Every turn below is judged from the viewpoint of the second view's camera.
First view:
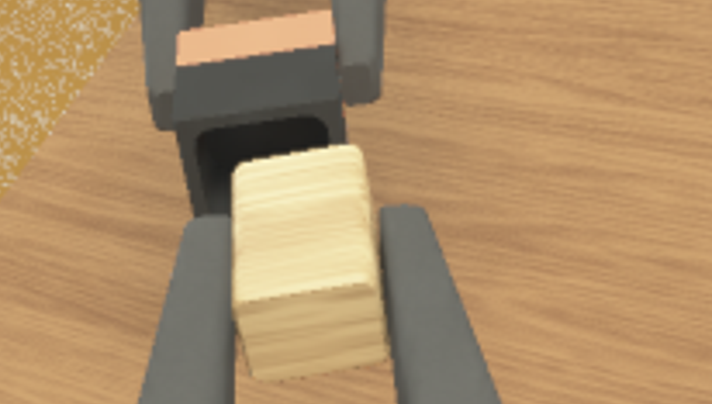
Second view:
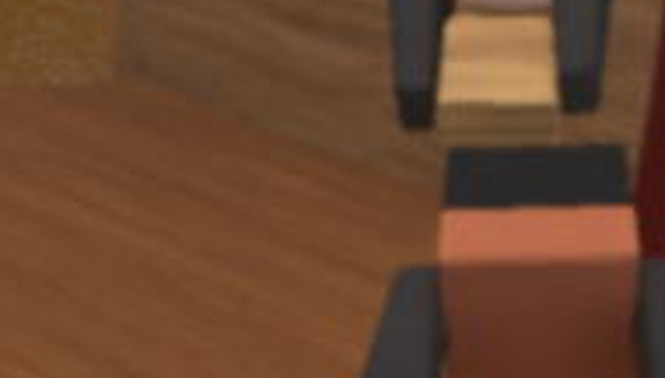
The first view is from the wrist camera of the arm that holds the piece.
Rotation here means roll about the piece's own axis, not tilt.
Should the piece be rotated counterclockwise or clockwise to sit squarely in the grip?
counterclockwise
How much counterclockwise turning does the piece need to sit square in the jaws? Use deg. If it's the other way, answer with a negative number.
+8
